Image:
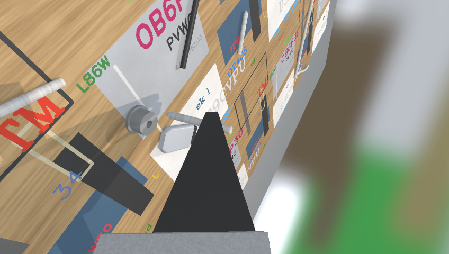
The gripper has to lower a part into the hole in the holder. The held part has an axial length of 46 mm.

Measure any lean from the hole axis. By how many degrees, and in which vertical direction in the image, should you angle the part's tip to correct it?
6° up
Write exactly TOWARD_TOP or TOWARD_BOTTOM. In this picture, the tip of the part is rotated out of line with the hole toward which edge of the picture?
TOWARD_BOTTOM
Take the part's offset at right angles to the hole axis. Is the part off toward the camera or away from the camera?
toward the camera
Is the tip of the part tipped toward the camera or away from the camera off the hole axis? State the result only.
Toward
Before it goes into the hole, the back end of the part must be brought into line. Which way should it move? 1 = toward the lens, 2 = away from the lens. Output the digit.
1
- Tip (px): [166, 113]
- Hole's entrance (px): [149, 124]
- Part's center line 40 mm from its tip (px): [222, 128]
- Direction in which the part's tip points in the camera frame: [-0.92, -0.23, 0.32]
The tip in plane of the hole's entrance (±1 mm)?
No
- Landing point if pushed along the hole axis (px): [145, 105]
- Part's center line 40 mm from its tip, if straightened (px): [218, 133]
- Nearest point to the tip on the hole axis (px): [169, 132]
